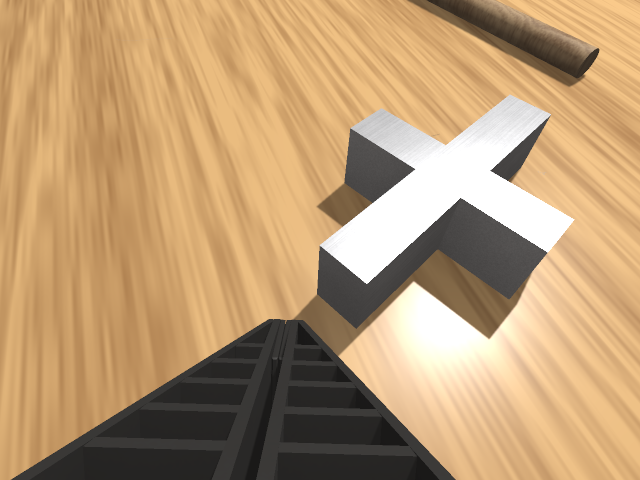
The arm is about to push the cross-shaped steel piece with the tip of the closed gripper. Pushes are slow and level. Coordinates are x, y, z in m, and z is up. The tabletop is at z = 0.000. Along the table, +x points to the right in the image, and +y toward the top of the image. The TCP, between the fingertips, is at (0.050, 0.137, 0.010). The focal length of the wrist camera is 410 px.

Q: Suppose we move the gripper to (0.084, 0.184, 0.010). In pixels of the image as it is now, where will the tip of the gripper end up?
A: (382, 227)

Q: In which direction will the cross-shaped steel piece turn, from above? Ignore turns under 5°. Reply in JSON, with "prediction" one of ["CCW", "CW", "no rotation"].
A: {"prediction": "CW"}
